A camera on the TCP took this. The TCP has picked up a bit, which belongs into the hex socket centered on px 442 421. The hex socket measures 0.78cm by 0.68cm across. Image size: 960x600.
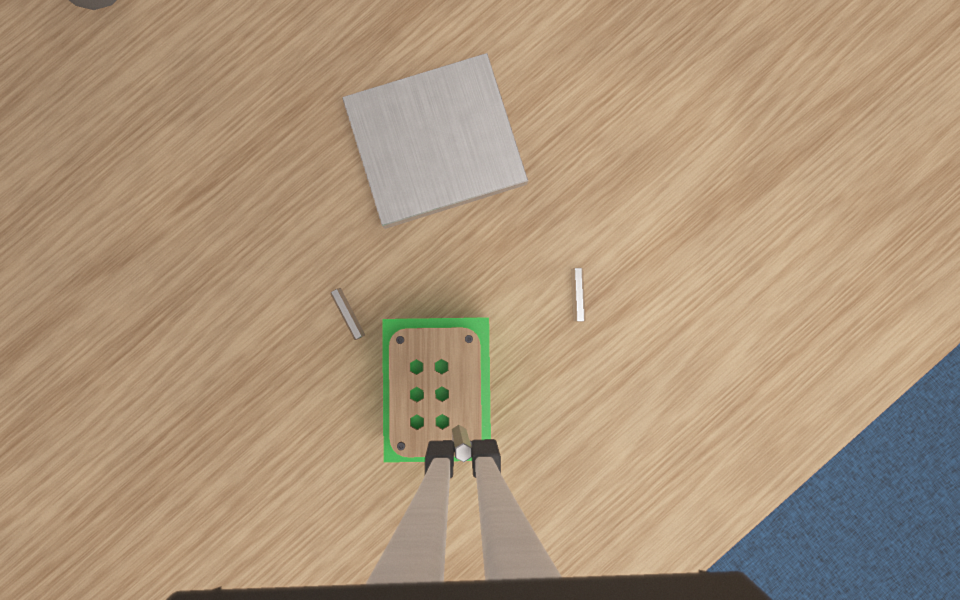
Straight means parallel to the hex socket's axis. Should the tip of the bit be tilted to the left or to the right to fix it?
The tip should be tilted to the right.
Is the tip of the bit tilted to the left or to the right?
The tip is tilted to the left.
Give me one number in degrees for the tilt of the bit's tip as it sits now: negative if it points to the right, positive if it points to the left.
+5°
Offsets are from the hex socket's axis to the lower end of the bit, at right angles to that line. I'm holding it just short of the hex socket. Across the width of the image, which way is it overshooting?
To the right.
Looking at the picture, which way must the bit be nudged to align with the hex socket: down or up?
Down
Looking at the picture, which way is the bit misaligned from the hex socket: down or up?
Up
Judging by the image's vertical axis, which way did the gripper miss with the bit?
Up
